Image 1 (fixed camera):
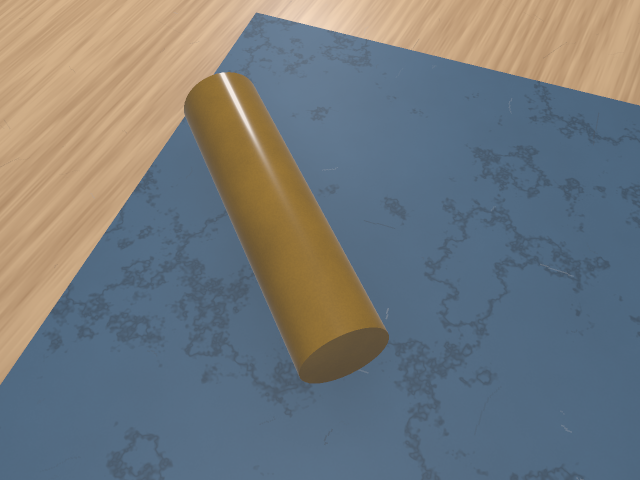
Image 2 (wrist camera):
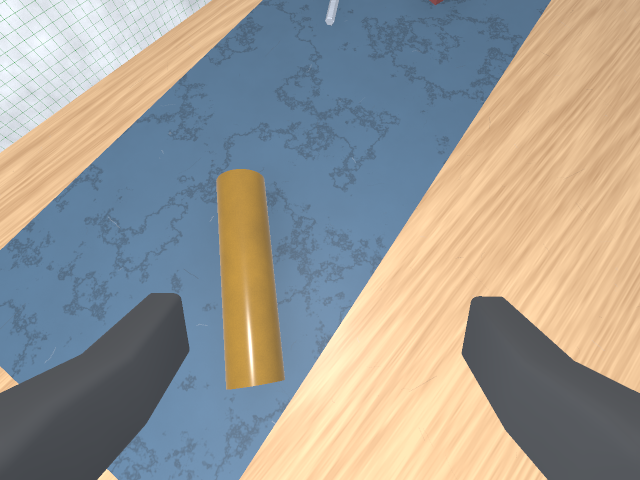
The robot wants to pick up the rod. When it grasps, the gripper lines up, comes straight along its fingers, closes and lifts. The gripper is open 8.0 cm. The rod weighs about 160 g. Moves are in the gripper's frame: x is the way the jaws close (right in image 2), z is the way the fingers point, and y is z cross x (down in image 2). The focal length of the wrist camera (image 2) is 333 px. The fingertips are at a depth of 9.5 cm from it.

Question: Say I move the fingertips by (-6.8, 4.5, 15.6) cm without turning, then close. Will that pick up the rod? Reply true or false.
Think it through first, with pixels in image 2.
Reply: Open fingertips: (186, 254) and (288, 255)
Their height above the table: 1.4 cm
Way in: clear.
The fingers overlap it by 4.1 cm from their tips.
Width at the pads: 4.1 cm
Once gripped, the pads press on it about 10° from head-on.
Weight: about 160 g
Center of mass: (247, 272)
The pads can hold that.
Answer: true
